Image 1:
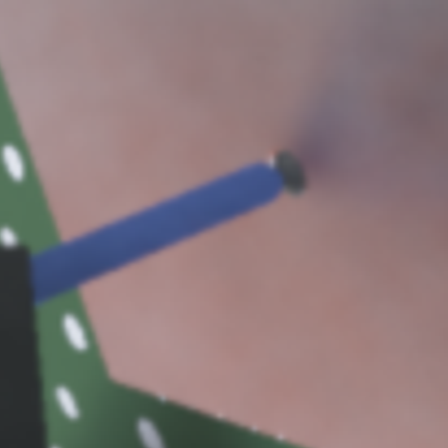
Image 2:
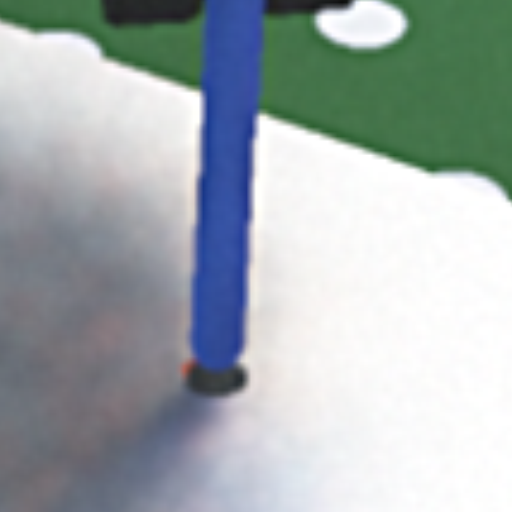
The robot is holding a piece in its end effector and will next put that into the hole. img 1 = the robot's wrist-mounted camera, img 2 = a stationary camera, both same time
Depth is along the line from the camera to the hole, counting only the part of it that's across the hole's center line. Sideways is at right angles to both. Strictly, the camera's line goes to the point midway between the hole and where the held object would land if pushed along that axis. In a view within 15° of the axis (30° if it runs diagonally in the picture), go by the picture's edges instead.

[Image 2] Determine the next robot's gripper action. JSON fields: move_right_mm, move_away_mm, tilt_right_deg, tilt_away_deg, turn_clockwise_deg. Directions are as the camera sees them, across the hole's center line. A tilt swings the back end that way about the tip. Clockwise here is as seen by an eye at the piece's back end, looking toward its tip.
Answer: {"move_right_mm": -0.1, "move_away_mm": 0.1, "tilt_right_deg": 0, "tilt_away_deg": 0, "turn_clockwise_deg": 0}
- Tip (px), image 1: (277, 176)
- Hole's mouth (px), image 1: (287, 172)
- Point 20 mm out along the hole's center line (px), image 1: (127, 240)
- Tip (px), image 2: (216, 364)
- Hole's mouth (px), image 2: (215, 375)
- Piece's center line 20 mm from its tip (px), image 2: (227, 157)
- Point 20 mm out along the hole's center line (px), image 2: (225, 170)
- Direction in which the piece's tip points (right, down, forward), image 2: [0.03, 0.85, 0.52]
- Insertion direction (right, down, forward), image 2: [0.03, 0.85, 0.52]
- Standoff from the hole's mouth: 1.2 mm
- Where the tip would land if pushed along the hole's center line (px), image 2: (215, 376)
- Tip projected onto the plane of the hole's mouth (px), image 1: (286, 172)
